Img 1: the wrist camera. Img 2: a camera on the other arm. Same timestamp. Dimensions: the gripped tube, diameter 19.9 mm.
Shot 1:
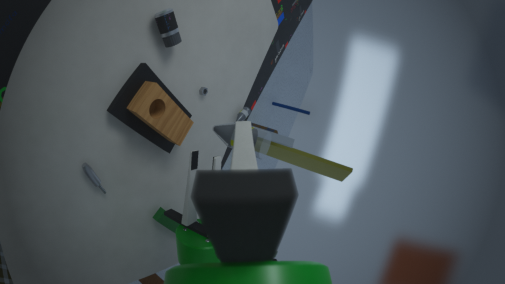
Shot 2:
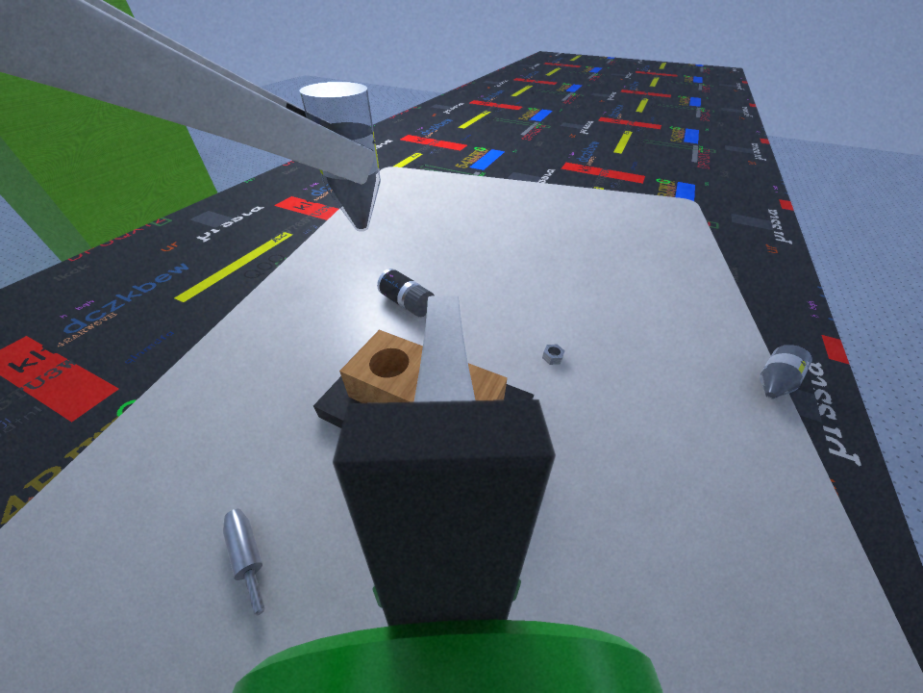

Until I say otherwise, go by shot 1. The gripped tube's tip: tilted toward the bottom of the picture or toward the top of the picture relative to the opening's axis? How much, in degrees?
0°

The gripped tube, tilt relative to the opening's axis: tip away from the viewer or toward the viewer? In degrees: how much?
0°
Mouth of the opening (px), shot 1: [157, 108]
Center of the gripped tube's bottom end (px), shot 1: [214, 128]
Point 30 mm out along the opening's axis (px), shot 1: [174, 114]
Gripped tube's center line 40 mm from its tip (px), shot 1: [258, 143]
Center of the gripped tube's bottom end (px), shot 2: [361, 228]
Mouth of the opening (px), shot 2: [389, 362]
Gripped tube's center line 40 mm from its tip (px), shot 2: [338, 110]
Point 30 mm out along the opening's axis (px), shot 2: [381, 322]
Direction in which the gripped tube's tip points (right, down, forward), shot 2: [-0.01, 0.69, 0.72]
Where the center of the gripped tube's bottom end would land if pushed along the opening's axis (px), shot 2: [388, 361]
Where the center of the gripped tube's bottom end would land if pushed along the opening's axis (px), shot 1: [157, 108]
